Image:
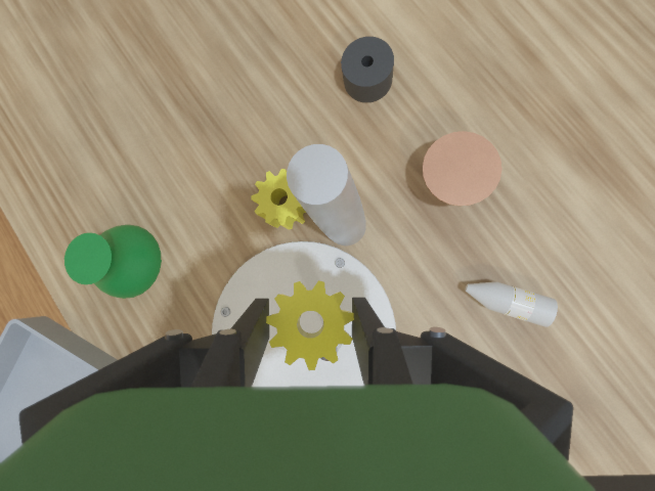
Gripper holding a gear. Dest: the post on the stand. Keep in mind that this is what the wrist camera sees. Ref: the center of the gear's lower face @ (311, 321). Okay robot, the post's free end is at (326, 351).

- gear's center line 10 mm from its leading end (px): (311, 322)
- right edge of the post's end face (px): (332, 351)
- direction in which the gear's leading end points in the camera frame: [-0.02, 0.14, 0.99]

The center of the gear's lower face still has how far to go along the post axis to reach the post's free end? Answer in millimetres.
Can't tell exactly from nearly end-on: probably 6 to 26 mm. A look from the side would help.
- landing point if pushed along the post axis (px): (317, 317)

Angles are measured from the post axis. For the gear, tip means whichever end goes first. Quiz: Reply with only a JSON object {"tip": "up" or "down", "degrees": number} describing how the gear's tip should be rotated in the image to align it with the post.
{"tip": "up", "degrees": 3}

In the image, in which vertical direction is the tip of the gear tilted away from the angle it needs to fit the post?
Down

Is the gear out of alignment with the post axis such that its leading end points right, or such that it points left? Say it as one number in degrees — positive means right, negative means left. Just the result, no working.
-9

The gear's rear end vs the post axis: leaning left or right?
right

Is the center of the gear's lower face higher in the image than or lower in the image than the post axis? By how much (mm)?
16.1 mm higher
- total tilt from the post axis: 9 degrees
